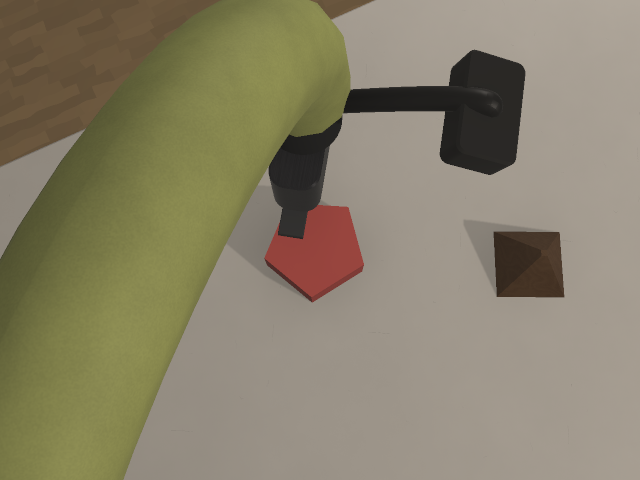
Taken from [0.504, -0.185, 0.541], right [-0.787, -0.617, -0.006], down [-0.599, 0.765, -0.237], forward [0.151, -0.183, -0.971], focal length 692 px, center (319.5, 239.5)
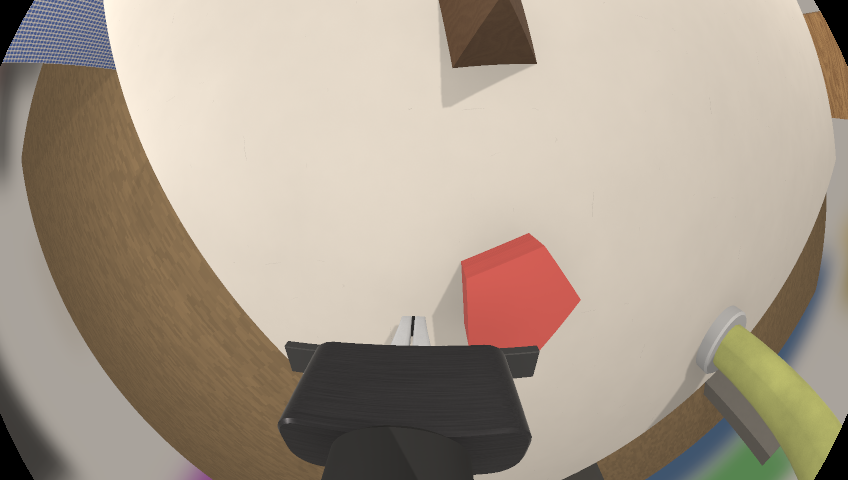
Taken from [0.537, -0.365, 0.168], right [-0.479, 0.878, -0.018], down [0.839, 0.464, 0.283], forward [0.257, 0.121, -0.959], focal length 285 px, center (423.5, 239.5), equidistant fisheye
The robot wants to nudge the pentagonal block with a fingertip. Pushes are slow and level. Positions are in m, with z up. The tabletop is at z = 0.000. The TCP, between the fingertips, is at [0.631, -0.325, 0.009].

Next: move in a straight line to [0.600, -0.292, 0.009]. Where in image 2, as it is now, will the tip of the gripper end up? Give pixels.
[480, 304]

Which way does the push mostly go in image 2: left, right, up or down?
right

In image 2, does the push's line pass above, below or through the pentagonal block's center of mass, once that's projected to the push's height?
Through it

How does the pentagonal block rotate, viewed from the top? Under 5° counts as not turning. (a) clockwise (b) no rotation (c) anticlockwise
b

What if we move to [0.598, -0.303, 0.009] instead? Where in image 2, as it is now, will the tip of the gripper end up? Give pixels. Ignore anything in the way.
[468, 294]
